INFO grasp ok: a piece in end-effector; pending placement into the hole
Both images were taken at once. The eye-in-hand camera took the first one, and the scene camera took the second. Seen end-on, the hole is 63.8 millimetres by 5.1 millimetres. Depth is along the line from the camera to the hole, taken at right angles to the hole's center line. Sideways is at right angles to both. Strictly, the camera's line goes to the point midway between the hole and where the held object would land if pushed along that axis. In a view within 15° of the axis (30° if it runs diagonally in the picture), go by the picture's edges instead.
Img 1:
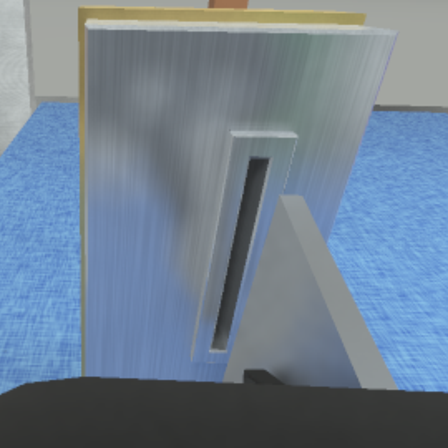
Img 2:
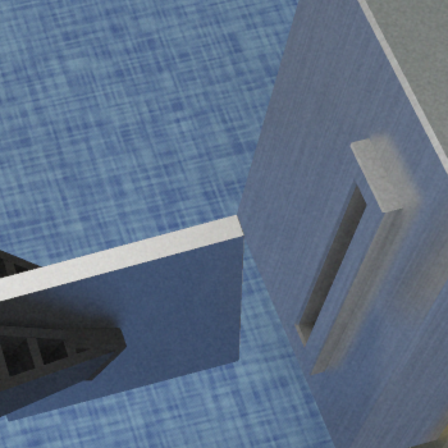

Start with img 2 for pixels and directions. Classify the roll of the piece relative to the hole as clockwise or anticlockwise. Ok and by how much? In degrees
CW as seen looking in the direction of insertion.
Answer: 0°
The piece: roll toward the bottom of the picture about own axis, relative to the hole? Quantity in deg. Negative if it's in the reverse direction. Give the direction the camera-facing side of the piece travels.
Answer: 0
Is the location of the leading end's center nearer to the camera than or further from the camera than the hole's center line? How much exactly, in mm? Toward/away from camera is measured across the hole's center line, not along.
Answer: 0.0 mm
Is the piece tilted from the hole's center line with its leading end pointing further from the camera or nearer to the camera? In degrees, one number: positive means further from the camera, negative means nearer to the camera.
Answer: -9
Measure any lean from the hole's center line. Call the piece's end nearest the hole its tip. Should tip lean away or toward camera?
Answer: away
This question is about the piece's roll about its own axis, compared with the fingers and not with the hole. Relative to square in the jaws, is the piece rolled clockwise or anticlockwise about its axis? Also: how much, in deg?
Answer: 0°
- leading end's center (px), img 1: (254, 305)
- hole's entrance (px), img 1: (236, 267)
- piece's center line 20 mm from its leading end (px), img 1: (269, 361)
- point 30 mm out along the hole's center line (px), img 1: (264, 326)
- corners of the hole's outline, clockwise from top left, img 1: (250, 158), (270, 159), (226, 351), (211, 350)
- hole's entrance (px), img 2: (327, 270)
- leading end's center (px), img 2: (238, 293)
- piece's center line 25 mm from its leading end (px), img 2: (126, 323)
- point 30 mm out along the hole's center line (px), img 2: (197, 305)
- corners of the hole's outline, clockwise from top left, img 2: (354, 182), (365, 203), (303, 344), (295, 325)
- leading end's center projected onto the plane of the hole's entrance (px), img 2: (327, 270)
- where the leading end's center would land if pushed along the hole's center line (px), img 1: (236, 267)
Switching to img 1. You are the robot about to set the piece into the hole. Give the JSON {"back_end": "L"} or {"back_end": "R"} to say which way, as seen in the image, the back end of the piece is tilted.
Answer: {"back_end": "L"}
